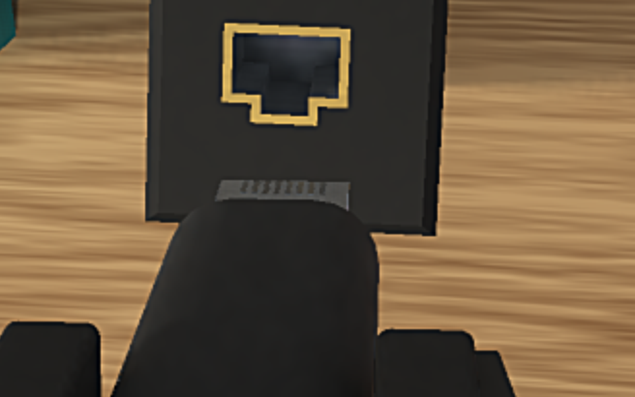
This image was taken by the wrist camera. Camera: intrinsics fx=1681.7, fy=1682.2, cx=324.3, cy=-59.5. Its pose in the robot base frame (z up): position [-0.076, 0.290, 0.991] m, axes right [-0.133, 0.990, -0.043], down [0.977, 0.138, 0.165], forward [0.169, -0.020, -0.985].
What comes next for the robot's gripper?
Shift the held plug 2.3 mm left and 5.4 mm toward the top of the picture. Then guide it straight in.
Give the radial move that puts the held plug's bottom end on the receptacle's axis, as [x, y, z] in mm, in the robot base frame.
[-5.0, -3.0, 0.0]
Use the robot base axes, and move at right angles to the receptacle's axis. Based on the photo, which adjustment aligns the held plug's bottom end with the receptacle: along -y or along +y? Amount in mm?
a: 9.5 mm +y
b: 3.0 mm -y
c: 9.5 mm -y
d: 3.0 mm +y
b
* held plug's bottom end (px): (285, 215)
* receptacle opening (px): (285, 65)
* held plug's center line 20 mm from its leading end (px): (269, 297)
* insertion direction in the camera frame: [0.04, -0.16, 0.99]
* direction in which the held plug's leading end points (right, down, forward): [0.04, -0.16, 0.99]
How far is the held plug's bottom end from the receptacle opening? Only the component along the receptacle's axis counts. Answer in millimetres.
Unclear from nearly end-on: probably 24 to 43 mm. A look from the side would settle it.
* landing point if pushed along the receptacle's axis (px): (306, 112)
